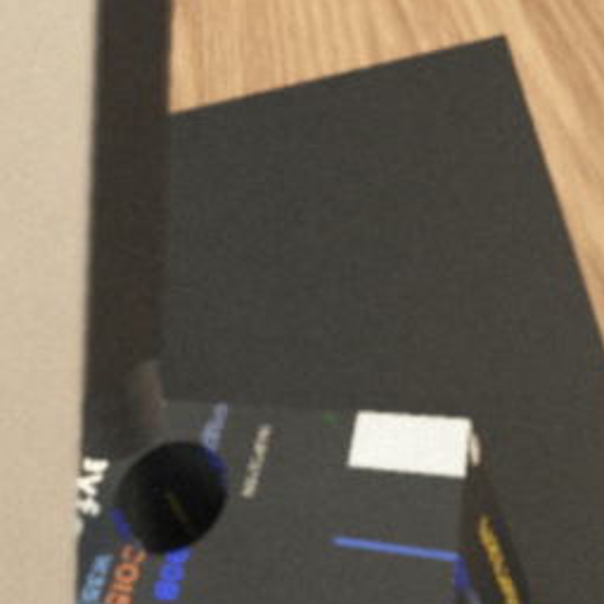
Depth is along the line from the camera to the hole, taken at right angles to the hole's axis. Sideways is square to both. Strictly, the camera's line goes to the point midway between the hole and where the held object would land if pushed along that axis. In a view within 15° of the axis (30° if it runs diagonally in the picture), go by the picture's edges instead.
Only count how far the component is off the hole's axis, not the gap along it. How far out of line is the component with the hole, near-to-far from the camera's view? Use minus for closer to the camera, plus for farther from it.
+3 mm
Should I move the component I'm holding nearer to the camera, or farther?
I should move it nearer.
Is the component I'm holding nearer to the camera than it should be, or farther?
It's farther than it should be.
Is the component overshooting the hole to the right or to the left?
left
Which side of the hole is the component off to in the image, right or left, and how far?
Left, 2 mm
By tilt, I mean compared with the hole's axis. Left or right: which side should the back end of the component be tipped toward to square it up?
Left
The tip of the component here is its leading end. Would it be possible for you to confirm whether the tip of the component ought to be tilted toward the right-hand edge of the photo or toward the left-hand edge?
It ought to be tilted toward the right-hand edge.
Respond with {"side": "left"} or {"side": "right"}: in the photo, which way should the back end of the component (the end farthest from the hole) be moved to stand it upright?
{"side": "left"}
